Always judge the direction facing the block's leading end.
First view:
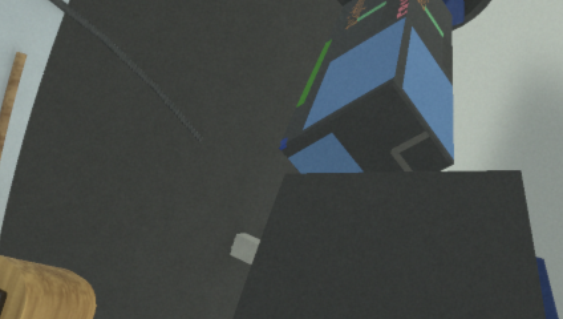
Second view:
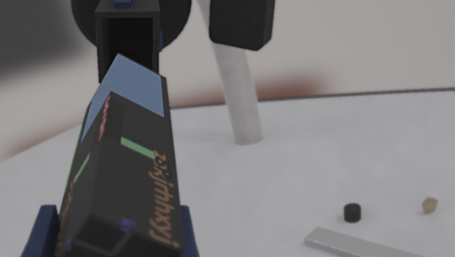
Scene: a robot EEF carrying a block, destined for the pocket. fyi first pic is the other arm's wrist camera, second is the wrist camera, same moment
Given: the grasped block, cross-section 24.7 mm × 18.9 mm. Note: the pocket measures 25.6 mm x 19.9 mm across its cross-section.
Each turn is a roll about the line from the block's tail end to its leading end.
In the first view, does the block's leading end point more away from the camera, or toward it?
toward
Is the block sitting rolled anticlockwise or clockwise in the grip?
anticlockwise
